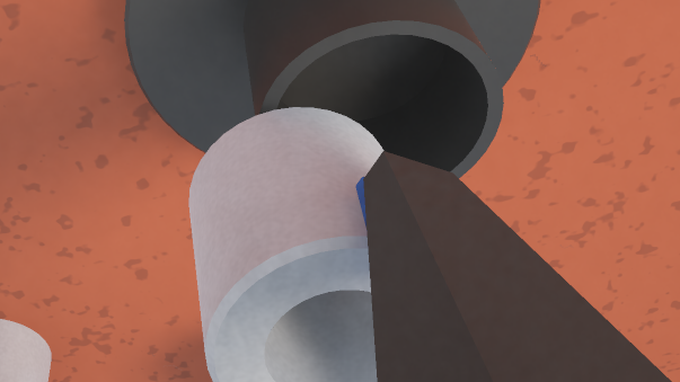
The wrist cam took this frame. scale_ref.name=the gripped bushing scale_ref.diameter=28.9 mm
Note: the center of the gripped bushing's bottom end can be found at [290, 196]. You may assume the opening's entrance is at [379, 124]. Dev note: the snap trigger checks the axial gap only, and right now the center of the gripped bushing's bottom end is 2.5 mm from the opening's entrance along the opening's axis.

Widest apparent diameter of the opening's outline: 218 px
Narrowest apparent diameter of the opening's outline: 161 px
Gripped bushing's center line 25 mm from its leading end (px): [332, 330]
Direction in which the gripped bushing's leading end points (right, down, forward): [-0.08, -0.43, 0.90]
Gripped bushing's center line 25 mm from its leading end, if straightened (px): [318, 353]
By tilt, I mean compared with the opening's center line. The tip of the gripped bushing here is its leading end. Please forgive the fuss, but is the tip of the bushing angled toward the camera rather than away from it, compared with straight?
No
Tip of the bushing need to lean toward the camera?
Yes
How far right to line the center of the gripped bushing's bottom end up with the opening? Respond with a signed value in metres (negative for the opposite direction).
0.0143
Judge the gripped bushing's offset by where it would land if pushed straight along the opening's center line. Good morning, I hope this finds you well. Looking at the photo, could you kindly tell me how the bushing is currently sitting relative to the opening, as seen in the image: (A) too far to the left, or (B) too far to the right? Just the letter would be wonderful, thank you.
A
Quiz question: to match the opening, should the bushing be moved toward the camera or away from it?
Toward it
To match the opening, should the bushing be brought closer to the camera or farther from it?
Closer
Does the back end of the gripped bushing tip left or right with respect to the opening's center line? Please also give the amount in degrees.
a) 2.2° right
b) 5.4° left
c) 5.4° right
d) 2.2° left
c
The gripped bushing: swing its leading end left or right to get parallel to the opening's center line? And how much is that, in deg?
Right, 5.4°
